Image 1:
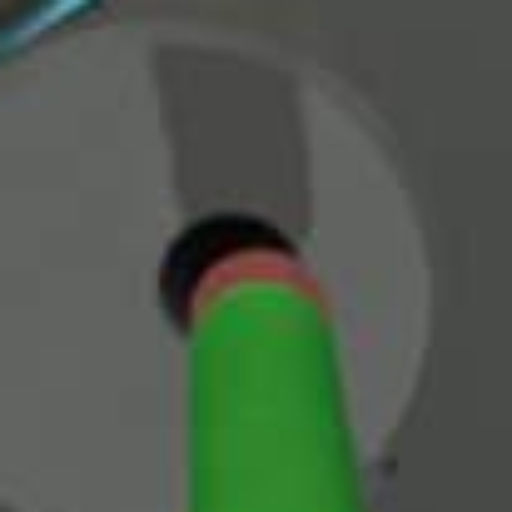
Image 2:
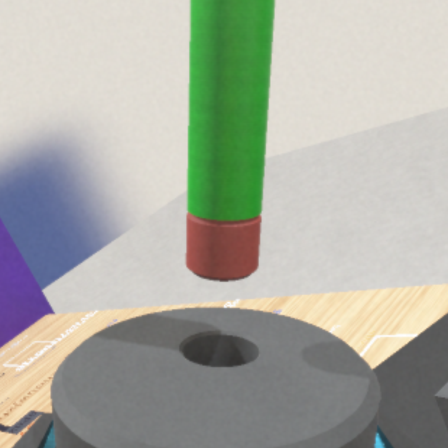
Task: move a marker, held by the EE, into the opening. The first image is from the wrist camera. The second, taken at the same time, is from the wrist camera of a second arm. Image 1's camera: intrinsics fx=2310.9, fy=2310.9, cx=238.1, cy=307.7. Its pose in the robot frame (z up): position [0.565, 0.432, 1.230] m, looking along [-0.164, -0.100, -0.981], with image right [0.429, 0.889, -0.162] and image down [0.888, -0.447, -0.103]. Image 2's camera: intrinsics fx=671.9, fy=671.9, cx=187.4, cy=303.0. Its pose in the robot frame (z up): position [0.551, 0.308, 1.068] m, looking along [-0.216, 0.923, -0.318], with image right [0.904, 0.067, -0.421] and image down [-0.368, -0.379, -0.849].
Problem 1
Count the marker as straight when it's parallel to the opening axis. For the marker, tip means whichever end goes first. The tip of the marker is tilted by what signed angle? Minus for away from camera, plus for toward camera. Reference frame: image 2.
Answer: -2°
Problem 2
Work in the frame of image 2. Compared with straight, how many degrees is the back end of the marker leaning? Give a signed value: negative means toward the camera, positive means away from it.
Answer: -2°
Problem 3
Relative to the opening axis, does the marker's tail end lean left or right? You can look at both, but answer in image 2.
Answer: Right
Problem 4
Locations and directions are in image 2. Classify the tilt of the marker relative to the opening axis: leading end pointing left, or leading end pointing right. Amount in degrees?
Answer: Left, 2 deg
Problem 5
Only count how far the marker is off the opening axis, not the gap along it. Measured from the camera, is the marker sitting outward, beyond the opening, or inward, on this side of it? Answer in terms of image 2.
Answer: Outward
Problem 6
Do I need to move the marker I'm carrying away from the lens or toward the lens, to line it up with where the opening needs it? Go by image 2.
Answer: I need to move it toward the lens.
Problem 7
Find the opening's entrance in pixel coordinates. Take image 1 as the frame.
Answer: (231, 285)
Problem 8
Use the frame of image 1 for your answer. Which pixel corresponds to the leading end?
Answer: (259, 314)
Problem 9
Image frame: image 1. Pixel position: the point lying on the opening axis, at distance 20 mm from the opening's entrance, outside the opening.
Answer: (237, 349)
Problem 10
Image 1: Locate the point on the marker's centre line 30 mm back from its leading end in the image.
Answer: (270, 442)
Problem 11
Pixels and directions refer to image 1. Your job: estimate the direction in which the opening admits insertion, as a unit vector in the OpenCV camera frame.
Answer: [-0.03, -0.27, 0.96]
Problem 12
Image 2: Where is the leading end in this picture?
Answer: (221, 270)
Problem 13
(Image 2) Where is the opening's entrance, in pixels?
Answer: (220, 347)
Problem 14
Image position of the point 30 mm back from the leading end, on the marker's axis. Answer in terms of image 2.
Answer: (229, 80)
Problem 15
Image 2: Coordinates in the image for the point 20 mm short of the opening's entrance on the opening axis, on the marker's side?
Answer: (221, 234)
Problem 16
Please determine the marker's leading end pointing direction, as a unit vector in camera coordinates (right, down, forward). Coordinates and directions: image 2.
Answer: [-0.02, 0.91, 0.41]
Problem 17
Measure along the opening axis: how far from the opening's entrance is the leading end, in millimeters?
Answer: 13 mm
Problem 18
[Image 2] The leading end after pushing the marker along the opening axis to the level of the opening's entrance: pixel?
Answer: (221, 341)
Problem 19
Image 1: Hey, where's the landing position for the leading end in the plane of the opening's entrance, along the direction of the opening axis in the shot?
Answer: (254, 274)
